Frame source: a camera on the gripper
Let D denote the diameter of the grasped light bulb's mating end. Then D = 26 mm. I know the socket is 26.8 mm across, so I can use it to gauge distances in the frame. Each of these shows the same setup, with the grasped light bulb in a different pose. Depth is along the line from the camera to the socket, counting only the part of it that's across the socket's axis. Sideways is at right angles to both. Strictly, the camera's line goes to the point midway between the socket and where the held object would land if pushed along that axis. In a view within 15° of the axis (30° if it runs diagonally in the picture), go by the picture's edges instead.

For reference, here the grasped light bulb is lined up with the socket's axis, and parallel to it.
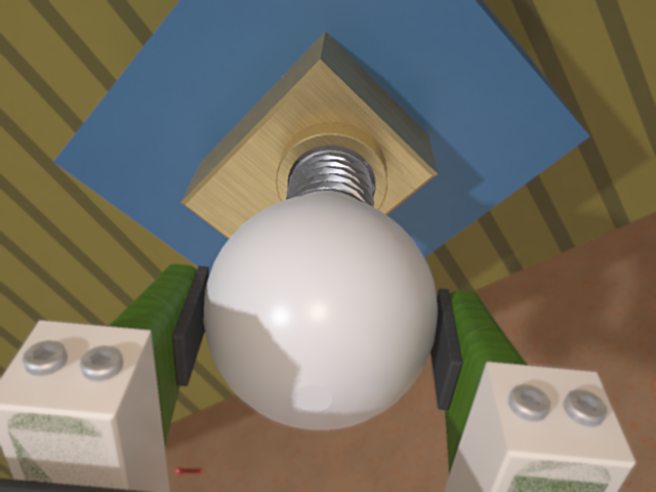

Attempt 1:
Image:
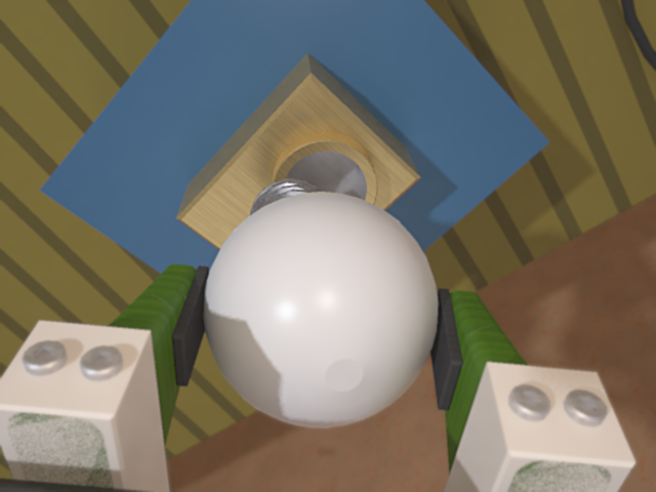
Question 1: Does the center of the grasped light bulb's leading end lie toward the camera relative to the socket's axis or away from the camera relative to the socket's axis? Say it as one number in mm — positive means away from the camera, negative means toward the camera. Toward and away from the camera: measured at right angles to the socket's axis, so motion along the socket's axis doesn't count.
4
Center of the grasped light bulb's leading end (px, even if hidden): (290, 216)
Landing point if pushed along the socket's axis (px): (290, 203)

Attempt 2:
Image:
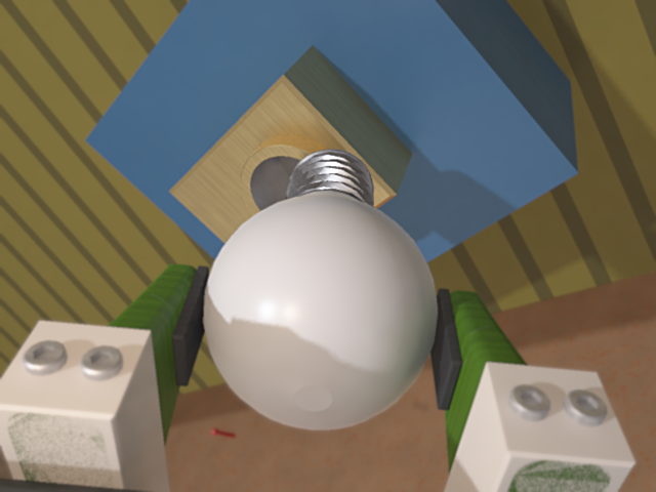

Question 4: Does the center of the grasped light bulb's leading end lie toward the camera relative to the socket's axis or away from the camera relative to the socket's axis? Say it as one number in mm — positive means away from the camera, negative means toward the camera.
-13
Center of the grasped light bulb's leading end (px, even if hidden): (331, 185)
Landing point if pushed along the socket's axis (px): (334, 181)
